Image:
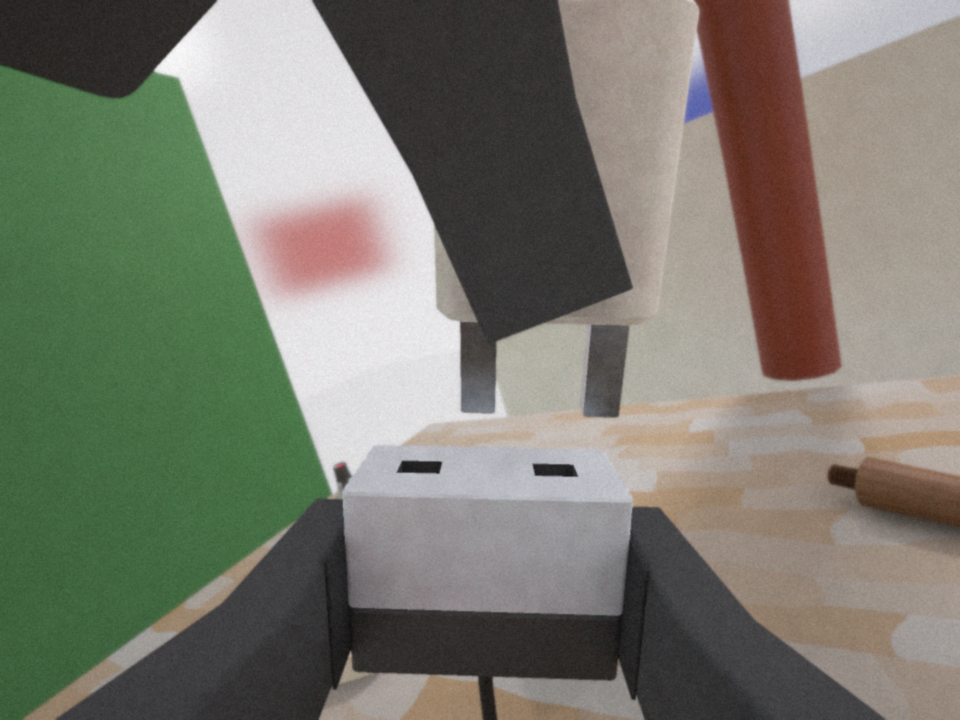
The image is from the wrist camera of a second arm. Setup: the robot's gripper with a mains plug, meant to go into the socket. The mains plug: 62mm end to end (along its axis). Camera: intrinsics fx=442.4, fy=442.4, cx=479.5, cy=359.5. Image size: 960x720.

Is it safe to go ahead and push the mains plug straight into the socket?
No. Swing the mains plug's tail end 7.5 deg away from the camera, pivoting on its leading end. Twist it 2.3 deg counterclockwise, as seen from its tail end. Shift the mains plug 8 mm left and 12 mm towards the camera. Then push it straight in.

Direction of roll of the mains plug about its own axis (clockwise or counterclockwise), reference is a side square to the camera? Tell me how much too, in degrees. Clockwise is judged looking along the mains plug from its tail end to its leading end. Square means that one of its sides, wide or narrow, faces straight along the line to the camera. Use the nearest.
counterclockwise, 4.6 deg
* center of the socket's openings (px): [487, 468]
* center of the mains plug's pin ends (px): [538, 411]
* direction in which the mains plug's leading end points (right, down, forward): [0.00, 0.94, 0.33]
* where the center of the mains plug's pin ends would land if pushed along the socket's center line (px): [536, 443]
